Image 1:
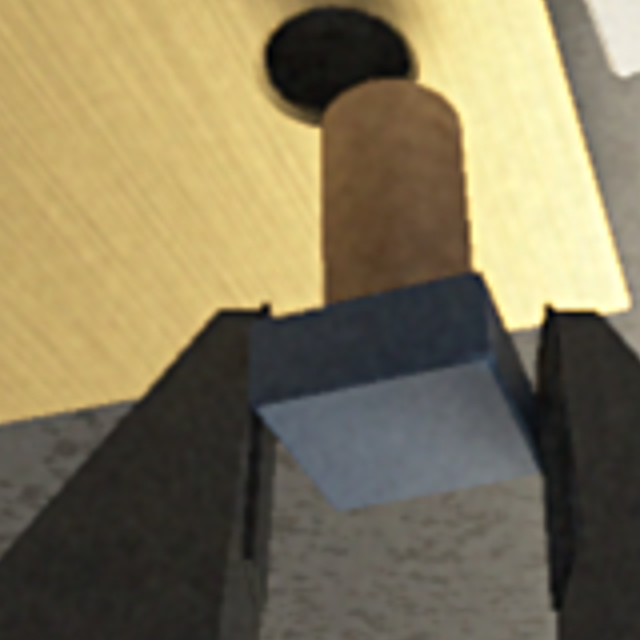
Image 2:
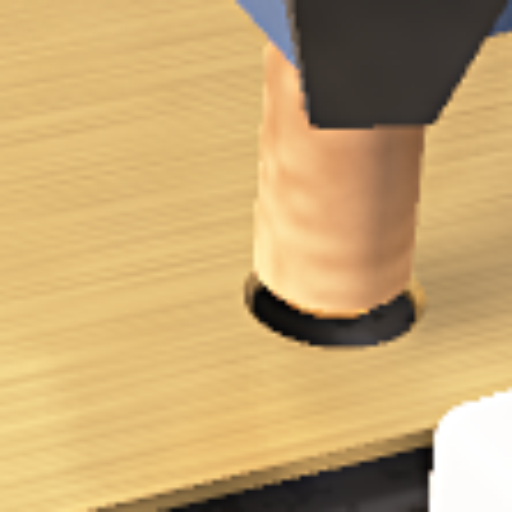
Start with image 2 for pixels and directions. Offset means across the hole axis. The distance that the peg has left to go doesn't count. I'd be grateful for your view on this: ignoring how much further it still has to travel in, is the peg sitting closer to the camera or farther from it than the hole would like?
closer
